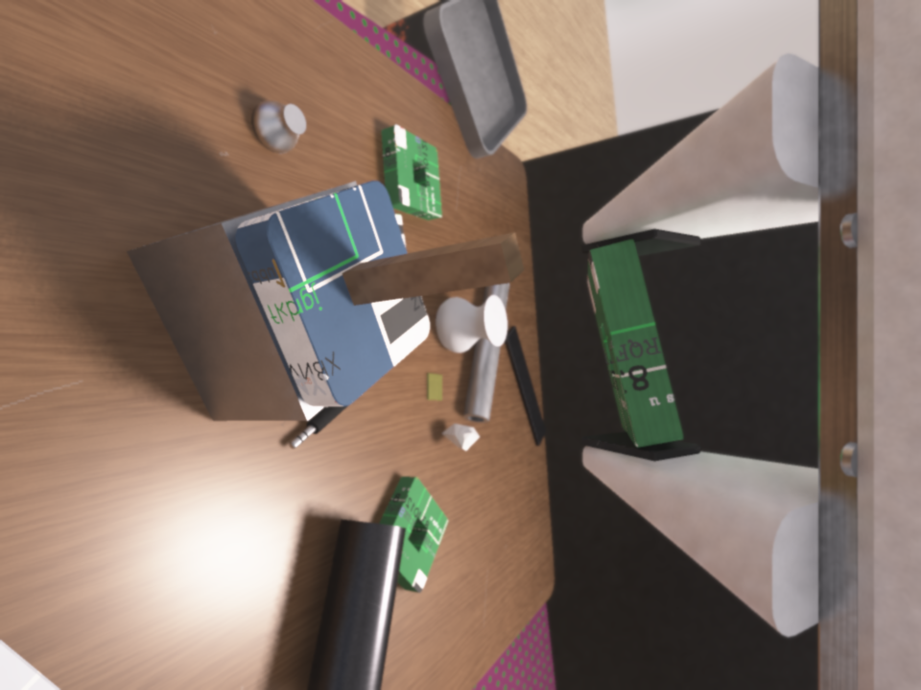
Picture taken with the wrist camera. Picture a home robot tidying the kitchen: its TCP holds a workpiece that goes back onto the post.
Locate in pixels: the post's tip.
[513, 257]
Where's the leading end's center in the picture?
[607, 350]
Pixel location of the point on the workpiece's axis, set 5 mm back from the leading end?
[627, 346]
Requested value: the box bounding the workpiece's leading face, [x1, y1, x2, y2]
[587, 248, 637, 449]
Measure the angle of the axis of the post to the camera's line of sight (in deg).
67
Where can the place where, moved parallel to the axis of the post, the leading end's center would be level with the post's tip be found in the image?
[520, 356]
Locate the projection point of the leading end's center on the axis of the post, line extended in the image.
[599, 242]
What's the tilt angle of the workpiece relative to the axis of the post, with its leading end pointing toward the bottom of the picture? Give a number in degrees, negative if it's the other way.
7
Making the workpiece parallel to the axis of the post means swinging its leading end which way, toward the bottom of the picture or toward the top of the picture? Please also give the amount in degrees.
7 deg up
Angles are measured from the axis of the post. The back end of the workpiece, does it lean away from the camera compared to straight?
Yes
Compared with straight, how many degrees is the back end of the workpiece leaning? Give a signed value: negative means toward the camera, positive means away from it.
+18°
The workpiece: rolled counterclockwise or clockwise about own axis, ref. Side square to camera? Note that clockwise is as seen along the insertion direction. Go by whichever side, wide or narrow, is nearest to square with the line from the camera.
Clockwise
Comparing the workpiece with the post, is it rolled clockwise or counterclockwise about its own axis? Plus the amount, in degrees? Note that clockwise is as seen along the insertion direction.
26 deg clockwise
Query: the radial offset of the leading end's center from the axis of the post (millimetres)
28.4
